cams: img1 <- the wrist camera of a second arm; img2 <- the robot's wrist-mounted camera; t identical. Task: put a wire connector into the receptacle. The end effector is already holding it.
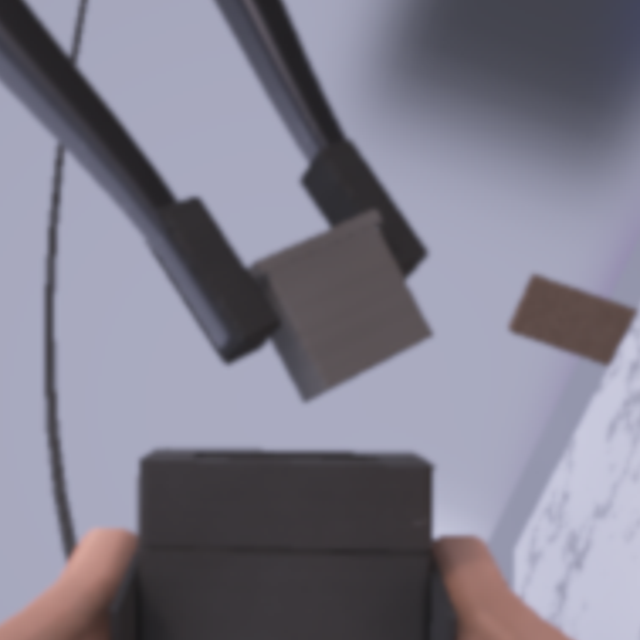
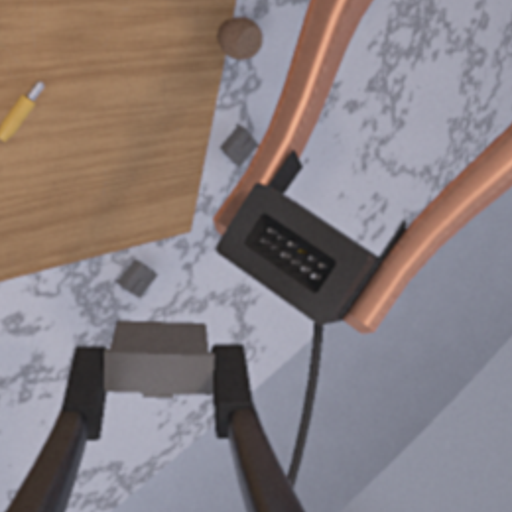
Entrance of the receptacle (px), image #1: [286, 455]
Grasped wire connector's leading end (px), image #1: [369, 369]
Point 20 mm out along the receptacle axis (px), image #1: [289, 285]
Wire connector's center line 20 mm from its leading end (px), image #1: [306, 248]
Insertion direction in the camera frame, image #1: [-0.02, 1.00, 0.03]
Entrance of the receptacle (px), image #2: [289, 252]
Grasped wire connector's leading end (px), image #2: [160, 338]
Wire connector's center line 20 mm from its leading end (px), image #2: [158, 373]
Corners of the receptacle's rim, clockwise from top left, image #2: [263, 211], [338, 261], [316, 295], [242, 243]
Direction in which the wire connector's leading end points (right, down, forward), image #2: [0.00, -0.28, 0.96]
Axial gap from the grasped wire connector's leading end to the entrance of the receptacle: 10 mm
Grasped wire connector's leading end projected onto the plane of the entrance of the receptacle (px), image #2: [178, 335]
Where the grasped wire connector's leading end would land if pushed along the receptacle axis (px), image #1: [368, 440]
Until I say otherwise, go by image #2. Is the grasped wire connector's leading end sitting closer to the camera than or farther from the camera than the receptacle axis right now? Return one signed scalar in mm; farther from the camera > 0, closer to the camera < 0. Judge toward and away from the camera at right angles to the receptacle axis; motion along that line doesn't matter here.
+28
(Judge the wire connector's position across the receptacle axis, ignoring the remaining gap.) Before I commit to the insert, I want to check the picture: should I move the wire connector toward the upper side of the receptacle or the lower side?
Move it toward the upper side in the picture.
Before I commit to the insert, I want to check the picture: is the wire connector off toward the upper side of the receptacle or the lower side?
It's off toward the lower side in the picture.
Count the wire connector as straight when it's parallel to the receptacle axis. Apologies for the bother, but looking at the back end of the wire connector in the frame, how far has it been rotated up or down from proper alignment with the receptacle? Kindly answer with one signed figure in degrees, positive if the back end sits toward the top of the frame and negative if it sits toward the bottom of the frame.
-18°
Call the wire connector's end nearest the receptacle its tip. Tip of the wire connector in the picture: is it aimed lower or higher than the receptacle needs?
higher
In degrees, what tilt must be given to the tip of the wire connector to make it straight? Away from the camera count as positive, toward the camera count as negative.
-23°
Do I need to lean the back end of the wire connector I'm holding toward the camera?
No.
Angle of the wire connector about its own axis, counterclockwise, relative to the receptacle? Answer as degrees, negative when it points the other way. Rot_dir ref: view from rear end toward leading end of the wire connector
+29
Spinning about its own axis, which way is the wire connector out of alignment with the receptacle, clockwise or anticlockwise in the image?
It's out anticlockwise.
